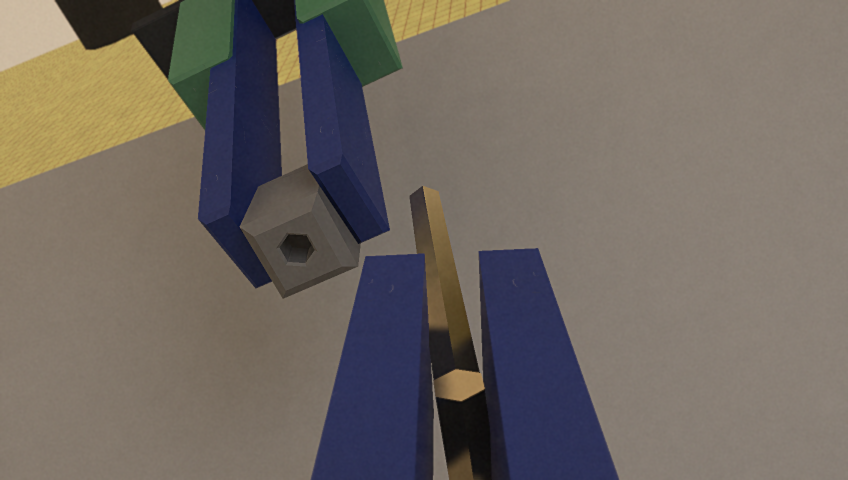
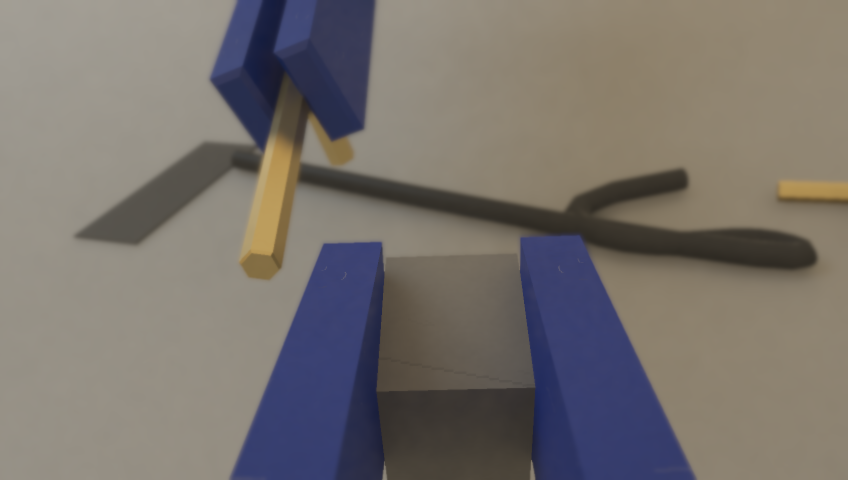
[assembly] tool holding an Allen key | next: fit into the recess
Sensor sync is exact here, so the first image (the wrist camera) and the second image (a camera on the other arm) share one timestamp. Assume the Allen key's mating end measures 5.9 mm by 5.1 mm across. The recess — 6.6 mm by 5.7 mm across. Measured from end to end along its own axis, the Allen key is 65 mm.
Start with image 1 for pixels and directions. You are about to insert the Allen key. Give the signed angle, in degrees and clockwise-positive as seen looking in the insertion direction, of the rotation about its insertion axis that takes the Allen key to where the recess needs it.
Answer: -16°
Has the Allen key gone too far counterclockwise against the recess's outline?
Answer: No
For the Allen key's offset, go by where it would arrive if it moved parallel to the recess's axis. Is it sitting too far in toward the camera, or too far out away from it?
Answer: Too far in toward the camera
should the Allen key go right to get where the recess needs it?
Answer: no
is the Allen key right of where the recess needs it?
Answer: yes
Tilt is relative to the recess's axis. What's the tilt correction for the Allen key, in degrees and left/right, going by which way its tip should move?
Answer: 2° right
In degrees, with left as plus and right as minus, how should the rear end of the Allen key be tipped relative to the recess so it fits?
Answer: +2°
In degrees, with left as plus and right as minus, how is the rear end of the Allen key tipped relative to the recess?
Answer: -2°
